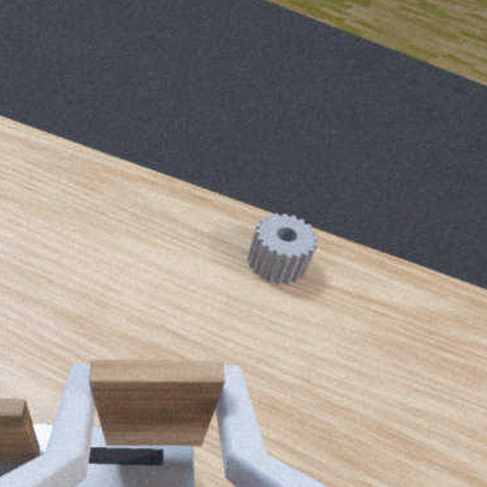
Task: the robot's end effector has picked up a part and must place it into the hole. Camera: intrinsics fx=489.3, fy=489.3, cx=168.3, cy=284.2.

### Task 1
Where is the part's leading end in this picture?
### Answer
[154, 437]

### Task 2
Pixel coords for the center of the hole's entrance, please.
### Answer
[117, 456]

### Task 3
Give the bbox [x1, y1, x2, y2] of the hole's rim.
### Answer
[70, 446, 163, 465]

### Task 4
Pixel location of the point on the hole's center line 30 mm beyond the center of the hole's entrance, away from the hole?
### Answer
[117, 420]

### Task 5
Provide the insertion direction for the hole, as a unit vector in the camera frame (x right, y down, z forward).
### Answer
[-0.08, 0.65, 0.76]

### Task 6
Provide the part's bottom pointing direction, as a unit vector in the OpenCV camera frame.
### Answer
[-0.04, 0.53, 0.84]

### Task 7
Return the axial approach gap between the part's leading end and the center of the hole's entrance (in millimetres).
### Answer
11

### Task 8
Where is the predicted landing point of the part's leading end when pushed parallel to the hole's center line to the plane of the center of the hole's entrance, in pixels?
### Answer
[152, 449]

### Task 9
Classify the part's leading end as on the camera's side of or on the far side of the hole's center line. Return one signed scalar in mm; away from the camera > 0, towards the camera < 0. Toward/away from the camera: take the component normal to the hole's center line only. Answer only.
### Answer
3

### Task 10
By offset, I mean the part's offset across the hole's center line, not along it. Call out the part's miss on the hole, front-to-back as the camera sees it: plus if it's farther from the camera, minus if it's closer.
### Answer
+3 mm

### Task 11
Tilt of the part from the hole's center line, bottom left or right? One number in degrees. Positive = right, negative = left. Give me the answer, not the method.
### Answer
2

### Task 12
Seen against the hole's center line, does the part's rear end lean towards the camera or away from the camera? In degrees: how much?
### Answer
8 degrees towards
